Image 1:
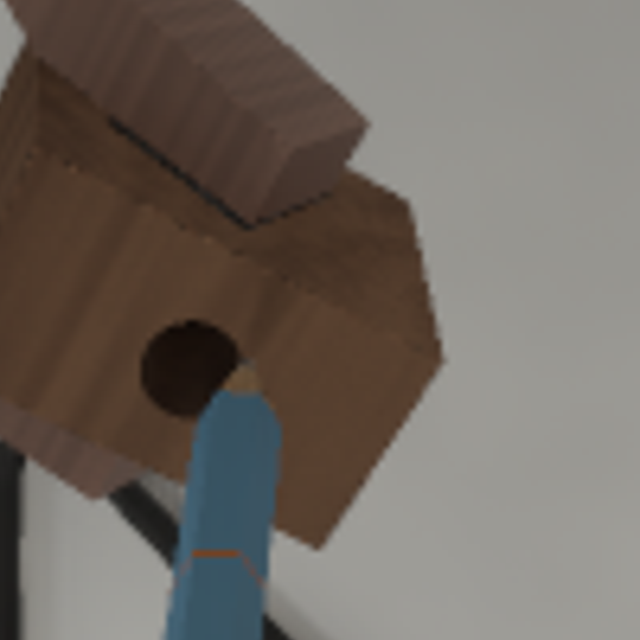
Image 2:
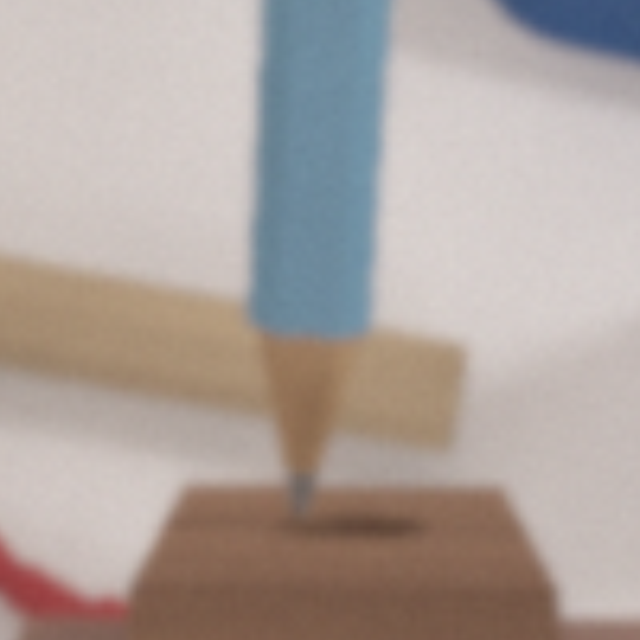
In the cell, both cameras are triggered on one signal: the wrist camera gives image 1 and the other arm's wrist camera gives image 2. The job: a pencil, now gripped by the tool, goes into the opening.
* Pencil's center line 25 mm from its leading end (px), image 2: (320, 112)
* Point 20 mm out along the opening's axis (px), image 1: (197, 479)
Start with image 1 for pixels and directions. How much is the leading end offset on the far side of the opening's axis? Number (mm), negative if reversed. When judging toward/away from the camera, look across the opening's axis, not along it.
-0.6
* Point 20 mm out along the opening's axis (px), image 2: (349, 198)
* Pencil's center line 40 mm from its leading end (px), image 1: (217, 601)
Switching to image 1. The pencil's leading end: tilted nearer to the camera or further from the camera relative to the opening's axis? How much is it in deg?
Nearer, 1°
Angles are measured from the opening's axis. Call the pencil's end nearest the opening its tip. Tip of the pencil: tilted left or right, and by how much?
Right by 6°
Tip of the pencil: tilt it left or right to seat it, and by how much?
Left by 6°
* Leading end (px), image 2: (299, 514)
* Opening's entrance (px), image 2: (350, 527)
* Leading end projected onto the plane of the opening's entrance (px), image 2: (299, 517)
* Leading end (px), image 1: (246, 362)
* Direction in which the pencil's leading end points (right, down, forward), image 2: [-0.08, 0.94, 0.34]
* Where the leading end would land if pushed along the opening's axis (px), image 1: (246, 361)
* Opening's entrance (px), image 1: (192, 370)
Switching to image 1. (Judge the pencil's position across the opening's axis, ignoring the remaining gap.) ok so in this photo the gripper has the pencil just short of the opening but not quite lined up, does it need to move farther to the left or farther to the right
farther to the left
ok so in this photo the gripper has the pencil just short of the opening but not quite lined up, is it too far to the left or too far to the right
too far to the right
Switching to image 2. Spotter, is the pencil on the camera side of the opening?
No
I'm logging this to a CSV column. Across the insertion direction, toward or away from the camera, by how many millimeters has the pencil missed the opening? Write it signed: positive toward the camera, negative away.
-4.1
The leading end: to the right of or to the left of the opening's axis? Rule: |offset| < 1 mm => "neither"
Left
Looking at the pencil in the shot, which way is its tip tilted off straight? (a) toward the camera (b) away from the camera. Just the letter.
b
